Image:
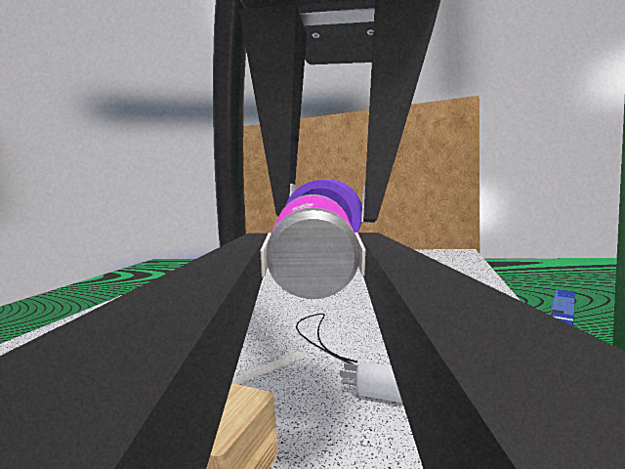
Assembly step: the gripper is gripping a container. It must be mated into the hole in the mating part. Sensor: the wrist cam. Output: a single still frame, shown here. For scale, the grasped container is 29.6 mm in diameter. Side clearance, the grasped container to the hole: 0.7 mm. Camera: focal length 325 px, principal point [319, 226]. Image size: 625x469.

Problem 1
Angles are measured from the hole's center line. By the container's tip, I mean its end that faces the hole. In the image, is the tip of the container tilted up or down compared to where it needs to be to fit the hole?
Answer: up
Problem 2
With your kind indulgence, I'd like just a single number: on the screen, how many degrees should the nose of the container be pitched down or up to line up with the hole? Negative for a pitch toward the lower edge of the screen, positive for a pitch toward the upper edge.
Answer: -5.7°
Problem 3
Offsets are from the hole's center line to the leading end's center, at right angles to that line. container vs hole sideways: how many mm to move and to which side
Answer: 2 mm, left
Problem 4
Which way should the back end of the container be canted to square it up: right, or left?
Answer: It should be canted left.
